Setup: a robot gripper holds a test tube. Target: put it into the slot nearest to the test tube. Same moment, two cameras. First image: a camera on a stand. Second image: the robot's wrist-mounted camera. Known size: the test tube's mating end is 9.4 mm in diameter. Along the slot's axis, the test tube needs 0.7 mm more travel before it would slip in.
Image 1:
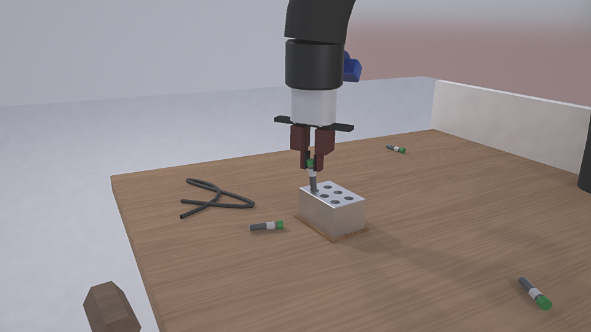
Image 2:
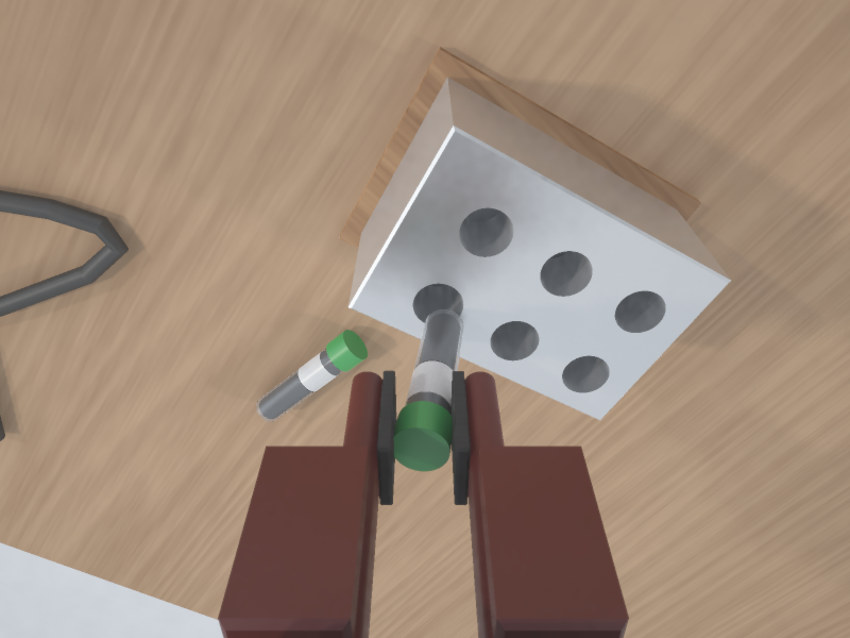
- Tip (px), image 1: [314, 191]
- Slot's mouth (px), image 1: [314, 190]
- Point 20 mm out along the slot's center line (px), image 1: [314, 176]
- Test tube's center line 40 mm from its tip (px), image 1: [311, 161]
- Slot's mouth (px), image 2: [438, 305]
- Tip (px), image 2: [444, 324]
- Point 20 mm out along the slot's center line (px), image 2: [439, 355]
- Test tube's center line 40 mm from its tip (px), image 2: [422, 438]
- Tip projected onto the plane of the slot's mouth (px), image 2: [444, 322]
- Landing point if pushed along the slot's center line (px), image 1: [313, 191]
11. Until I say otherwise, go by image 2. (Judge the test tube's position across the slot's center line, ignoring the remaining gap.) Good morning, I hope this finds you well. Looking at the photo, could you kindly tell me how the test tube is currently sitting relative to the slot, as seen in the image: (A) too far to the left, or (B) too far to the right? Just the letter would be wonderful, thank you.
B
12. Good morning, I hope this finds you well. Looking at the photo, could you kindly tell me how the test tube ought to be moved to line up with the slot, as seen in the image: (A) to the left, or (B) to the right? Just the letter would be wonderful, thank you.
A
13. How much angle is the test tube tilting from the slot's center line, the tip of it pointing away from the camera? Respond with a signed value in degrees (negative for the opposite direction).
1
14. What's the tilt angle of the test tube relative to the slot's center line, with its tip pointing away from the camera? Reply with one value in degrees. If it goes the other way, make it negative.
1
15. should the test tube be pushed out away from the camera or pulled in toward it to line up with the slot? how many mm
pulled in toward the camera, 5.0 mm
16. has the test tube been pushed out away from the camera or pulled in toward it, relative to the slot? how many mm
pushed out away from the camera, 5.0 mm
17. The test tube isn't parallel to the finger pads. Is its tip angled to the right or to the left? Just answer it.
Right
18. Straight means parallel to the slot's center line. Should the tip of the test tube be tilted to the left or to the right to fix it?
The tip should be tilted to the left.
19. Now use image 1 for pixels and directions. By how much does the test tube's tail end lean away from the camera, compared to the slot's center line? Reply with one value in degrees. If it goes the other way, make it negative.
3
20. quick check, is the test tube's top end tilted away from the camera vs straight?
yes
